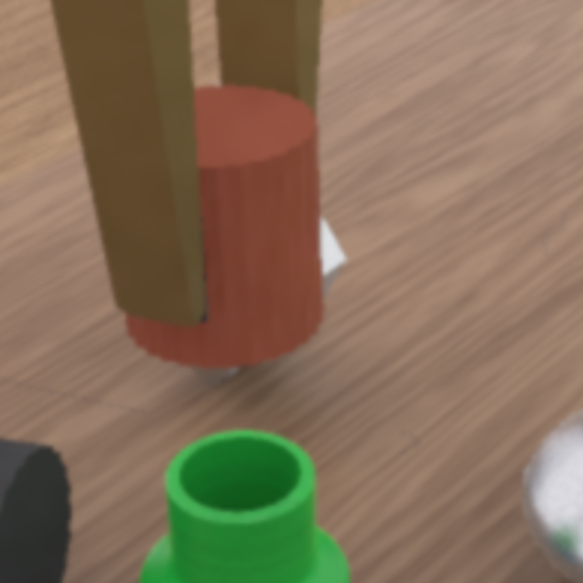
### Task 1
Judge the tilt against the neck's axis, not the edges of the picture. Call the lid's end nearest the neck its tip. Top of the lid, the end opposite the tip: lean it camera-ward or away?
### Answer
Camera-ward
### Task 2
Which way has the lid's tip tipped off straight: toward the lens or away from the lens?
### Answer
Toward the lens, by 3°.
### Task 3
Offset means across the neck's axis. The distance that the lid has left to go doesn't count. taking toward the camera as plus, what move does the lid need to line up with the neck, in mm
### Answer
-1.9 mm
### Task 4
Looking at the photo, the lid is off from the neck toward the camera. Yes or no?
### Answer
Yes
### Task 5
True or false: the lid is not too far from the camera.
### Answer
True
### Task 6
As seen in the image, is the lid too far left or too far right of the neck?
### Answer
Too far left
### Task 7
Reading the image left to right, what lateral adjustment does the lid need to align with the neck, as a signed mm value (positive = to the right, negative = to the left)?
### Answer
+1.1 mm
